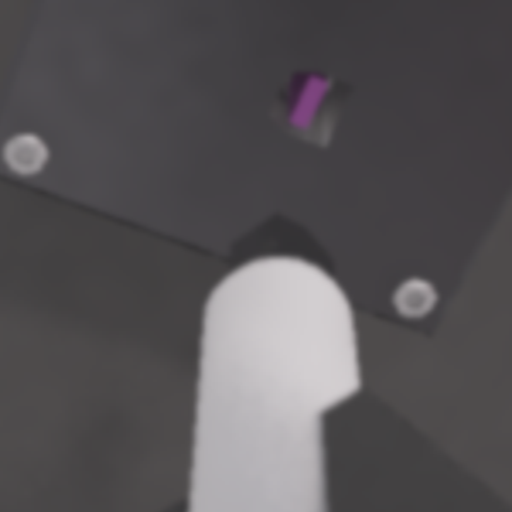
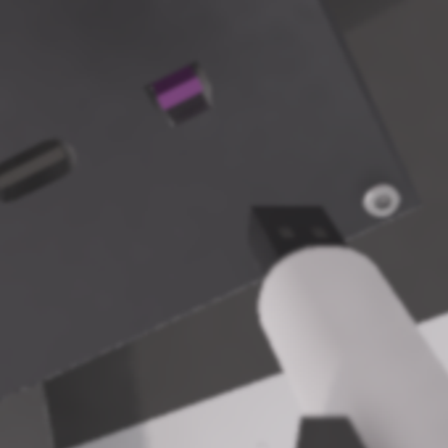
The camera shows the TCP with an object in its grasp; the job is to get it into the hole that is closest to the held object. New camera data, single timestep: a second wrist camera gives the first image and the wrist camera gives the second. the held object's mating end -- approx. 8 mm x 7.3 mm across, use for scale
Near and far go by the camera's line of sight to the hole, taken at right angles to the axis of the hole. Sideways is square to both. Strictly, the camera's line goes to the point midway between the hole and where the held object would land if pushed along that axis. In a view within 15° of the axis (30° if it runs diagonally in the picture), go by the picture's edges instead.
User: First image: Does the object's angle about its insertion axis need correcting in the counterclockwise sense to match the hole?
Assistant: Yes.

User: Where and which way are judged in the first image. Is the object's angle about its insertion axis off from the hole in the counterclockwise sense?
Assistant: No.

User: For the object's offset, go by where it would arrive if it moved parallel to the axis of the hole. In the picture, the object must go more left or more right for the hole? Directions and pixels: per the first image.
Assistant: More right

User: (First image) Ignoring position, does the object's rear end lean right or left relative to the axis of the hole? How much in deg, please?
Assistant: left, 1°

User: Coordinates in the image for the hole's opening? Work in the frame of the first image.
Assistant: x=309, y=105

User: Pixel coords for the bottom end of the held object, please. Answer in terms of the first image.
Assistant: x=276, y=253

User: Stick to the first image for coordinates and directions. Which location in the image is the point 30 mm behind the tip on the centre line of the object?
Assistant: x=280, y=444

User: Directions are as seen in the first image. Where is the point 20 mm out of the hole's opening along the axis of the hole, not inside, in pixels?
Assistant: x=316, y=180

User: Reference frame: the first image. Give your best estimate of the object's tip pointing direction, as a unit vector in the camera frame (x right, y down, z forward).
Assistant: [0.02, -0.42, 0.91]

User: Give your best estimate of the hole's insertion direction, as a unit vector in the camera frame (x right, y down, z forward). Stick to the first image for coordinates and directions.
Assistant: [0.01, -0.43, 0.90]

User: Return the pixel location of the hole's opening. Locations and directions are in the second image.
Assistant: x=181, y=95

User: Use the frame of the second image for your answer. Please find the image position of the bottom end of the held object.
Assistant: x=282, y=233

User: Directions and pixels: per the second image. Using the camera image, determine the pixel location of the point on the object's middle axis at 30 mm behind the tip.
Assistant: x=391, y=424

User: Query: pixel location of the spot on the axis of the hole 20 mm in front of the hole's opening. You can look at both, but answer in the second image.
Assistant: x=216, y=160

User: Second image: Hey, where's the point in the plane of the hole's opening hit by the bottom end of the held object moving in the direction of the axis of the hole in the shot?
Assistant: x=209, y=108

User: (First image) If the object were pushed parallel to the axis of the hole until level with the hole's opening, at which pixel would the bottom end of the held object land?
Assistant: x=271, y=113
